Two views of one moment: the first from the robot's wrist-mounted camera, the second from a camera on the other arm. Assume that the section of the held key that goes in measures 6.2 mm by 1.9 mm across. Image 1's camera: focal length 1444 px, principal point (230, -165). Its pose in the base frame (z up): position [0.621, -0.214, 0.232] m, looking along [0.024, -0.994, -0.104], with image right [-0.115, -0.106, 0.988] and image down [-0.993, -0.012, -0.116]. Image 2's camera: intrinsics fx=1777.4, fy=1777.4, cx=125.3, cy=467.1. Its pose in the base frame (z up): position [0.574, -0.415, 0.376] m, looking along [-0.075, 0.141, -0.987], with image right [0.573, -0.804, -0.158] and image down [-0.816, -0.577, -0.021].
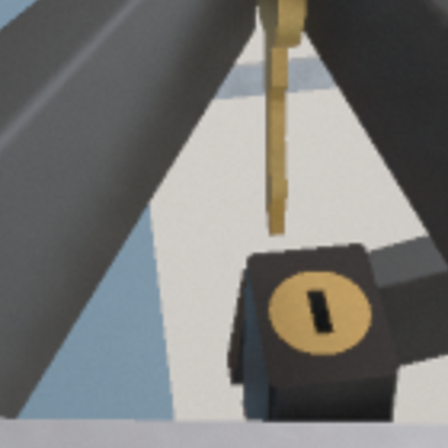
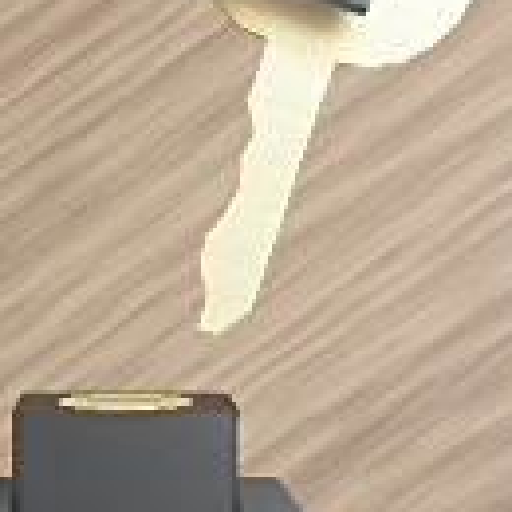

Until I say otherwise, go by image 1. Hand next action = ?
Swing the held key's tail end 3° right and 18° to the near side, pivoting on its leading end. Move the held key 5.8 mm right and 6.4 mm to the near side. Then slide it straight in.

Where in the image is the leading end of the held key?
(276, 231)

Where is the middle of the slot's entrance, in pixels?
(319, 311)

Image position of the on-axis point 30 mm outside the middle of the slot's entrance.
(332, 130)

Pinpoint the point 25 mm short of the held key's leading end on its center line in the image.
(275, 41)

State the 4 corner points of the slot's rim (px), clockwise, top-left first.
(305, 290), (323, 289), (334, 333), (315, 335)

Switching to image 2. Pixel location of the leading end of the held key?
(207, 329)

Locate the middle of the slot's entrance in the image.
(125, 401)

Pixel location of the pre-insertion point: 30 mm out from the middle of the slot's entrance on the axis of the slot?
(125, 61)

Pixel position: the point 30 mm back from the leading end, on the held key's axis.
(313, 11)

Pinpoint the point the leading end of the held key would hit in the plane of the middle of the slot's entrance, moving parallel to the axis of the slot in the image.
(207, 396)

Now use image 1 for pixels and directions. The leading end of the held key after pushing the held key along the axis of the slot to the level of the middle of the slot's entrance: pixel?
(274, 265)

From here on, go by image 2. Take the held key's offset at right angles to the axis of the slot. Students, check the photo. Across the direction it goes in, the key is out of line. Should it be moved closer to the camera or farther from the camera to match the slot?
Closer

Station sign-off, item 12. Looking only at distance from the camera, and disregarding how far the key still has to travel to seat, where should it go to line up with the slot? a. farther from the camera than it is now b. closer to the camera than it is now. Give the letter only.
b

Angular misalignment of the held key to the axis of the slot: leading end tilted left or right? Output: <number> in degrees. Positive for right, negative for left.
-18
